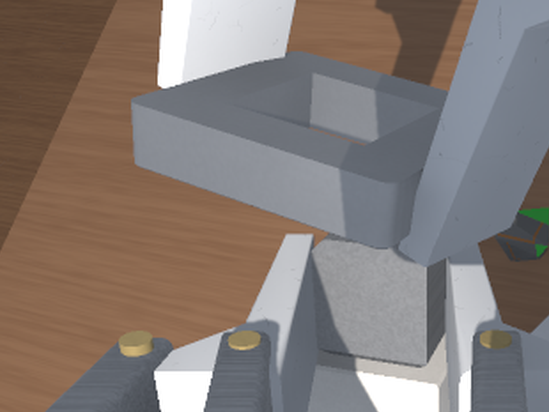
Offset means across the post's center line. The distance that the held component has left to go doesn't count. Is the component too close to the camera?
Yes.

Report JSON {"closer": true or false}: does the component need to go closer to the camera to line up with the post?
{"closer": false}

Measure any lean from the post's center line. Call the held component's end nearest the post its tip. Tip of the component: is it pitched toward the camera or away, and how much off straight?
Away, 3°

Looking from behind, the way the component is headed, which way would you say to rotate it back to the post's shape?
Counterclockwise.

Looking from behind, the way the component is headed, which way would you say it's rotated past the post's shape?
Clockwise.

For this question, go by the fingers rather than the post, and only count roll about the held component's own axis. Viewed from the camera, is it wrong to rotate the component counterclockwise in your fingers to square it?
Yes

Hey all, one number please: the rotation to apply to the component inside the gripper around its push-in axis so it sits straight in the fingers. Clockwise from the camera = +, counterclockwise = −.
10°

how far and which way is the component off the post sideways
9.2 mm left

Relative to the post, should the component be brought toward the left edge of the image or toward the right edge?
It should be brought toward the right edge.

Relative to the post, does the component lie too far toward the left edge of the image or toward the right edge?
It lies too far toward the left edge.

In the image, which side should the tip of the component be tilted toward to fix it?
Right

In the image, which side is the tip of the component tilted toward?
Left

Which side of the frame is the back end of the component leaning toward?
Right
